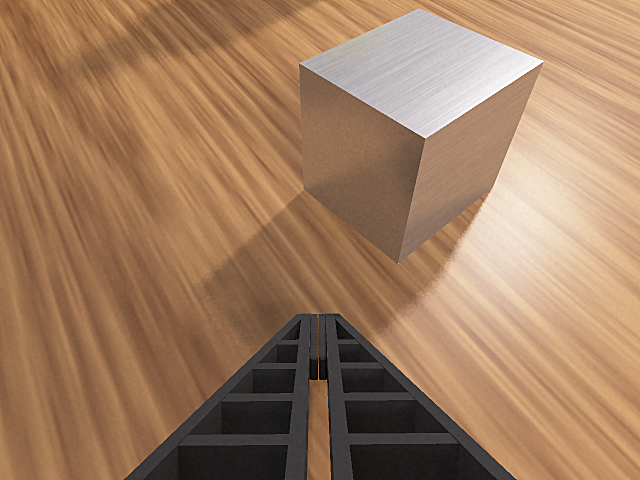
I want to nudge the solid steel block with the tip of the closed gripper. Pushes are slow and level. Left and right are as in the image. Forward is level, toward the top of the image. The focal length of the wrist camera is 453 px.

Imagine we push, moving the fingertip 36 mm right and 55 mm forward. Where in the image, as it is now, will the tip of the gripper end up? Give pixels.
[415, 189]

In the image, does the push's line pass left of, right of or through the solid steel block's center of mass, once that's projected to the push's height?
Right of it

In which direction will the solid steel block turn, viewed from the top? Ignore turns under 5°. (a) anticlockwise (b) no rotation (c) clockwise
a

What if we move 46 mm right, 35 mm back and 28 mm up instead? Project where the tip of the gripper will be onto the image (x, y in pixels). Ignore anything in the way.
[554, 415]

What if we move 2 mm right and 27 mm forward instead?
[324, 250]

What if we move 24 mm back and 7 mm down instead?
[317, 417]

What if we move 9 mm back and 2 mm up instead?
[318, 349]
